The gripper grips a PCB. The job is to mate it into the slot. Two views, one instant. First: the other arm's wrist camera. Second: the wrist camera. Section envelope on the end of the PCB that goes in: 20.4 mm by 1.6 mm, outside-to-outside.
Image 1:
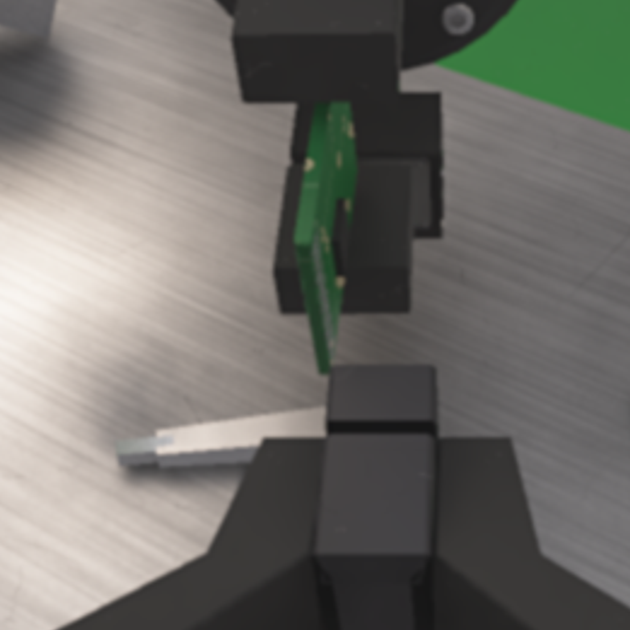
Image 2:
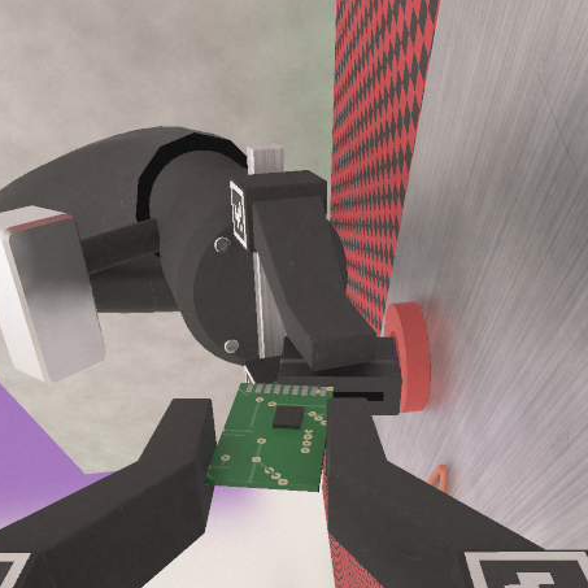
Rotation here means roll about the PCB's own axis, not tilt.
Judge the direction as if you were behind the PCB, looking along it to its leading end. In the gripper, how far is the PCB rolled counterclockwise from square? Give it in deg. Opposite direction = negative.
0
